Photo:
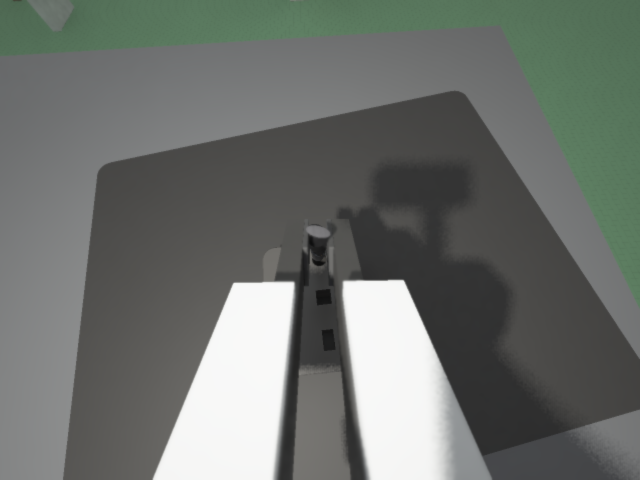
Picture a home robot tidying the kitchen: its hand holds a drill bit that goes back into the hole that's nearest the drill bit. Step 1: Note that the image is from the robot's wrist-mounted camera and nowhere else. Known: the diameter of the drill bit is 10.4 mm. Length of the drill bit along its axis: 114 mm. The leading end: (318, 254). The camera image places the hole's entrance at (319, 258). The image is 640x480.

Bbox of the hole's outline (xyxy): [312, 252, 326, 265]
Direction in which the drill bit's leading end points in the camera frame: [-0.01, 0.14, 0.99]

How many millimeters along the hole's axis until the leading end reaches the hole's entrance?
Hard to tell at this size: about 0 to 21 mm. A closer look would help.
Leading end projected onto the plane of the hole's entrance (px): (318, 259)

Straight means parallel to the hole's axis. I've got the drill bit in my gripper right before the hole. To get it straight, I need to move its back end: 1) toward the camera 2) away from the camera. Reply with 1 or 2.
2

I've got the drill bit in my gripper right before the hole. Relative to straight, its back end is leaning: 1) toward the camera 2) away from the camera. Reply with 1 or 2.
1

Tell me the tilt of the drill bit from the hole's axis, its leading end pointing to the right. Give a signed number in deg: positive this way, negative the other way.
-1

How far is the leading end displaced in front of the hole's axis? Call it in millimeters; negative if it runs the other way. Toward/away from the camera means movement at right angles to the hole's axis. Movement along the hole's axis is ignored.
+0.3
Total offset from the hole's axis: 0.6 mm
